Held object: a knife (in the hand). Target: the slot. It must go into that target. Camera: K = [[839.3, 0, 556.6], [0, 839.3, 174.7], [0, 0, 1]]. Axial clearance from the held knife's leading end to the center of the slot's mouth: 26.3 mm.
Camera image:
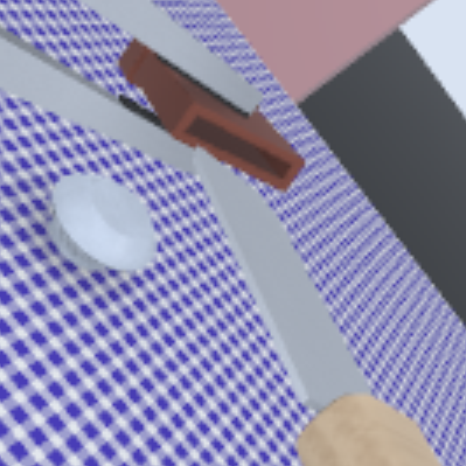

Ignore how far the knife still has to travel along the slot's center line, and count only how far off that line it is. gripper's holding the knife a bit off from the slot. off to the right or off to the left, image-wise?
to the left
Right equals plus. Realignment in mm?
9 mm
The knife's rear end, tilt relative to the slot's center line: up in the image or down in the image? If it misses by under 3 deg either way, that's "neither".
Down
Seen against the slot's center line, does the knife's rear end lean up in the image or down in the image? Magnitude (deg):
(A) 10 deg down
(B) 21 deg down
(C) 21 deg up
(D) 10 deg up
A
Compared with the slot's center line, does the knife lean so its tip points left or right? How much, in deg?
Right, 2 deg
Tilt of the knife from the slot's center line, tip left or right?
Right
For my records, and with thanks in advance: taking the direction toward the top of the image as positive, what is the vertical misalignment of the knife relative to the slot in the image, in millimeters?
+9 mm
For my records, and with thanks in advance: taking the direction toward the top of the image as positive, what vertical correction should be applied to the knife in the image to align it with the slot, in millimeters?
-9 mm
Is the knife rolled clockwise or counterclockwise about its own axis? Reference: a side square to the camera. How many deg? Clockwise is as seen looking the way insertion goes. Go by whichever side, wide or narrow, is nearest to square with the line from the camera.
Counterclockwise, 21 deg
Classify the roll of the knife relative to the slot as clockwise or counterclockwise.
Clockwise
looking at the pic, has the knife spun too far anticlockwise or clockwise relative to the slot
clockwise
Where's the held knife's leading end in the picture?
[226, 169]
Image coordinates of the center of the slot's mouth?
[242, 150]
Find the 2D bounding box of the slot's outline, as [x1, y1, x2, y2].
[186, 116, 293, 181]
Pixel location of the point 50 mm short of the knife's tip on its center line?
[314, 344]
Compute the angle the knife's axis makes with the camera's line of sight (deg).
36 deg
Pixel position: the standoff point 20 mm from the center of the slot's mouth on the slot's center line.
[270, 185]
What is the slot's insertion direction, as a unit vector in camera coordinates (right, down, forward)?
[-0.56, -0.39, 0.73]
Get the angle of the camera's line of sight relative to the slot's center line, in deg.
27 deg
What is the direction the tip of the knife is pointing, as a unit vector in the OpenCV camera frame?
[-0.53, -0.54, 0.65]
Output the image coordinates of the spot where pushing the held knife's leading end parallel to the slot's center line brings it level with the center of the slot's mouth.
[192, 122]
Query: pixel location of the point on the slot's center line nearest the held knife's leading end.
[280, 198]
